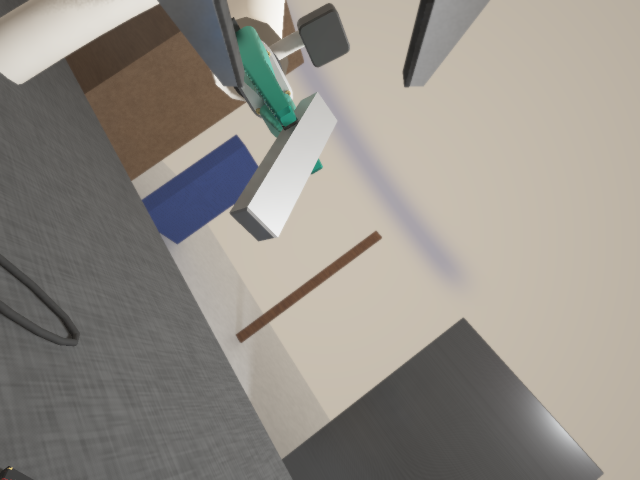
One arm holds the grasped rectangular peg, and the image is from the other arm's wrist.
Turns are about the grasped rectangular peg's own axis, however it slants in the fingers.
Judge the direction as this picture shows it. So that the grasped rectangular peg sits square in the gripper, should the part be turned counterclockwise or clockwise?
Clockwise
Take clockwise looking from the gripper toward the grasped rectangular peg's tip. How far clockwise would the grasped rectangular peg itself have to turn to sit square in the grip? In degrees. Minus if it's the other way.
-11
